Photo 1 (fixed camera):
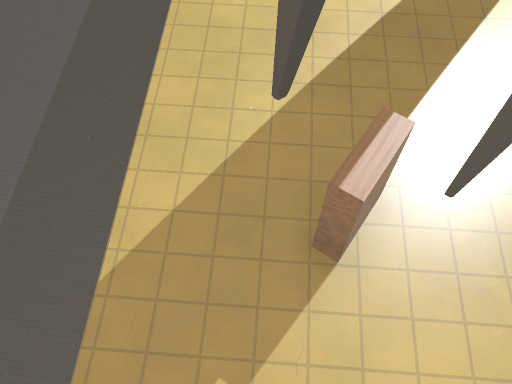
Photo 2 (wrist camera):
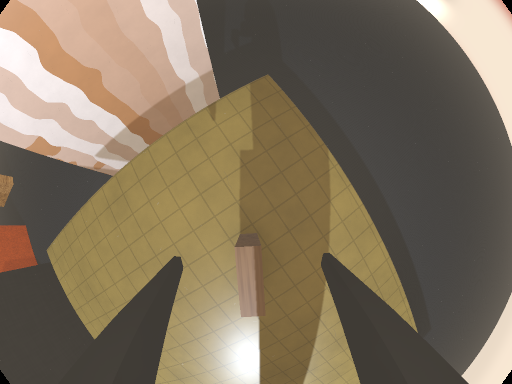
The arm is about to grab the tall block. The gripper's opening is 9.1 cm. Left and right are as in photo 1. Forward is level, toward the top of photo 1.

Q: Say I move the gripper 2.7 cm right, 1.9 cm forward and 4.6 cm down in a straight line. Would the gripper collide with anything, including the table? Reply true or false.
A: false
